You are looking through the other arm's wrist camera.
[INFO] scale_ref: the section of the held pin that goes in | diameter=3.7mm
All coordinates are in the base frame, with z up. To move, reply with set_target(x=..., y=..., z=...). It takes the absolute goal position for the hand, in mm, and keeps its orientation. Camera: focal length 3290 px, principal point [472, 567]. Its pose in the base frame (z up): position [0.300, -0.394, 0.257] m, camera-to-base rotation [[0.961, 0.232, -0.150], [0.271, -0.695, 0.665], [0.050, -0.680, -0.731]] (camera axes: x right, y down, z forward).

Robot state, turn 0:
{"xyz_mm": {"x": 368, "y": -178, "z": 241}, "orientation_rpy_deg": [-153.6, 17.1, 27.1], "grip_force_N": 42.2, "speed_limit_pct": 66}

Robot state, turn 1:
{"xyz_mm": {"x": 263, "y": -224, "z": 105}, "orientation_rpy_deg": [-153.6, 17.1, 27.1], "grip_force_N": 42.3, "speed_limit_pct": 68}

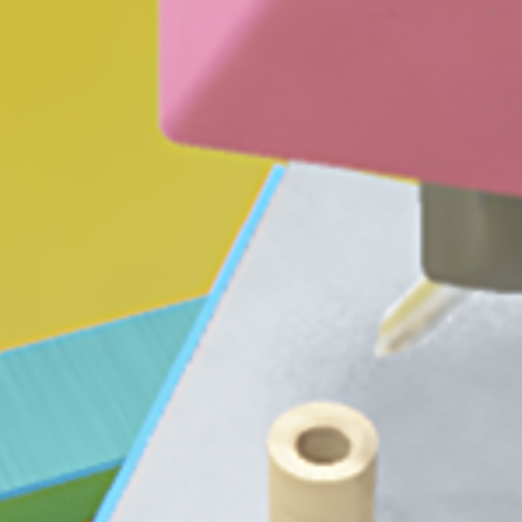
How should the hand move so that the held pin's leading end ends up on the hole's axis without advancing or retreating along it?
set_target(x=260, y=-227, z=105)

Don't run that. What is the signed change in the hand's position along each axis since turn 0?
{"x": -105, "y": -46, "z": -136}
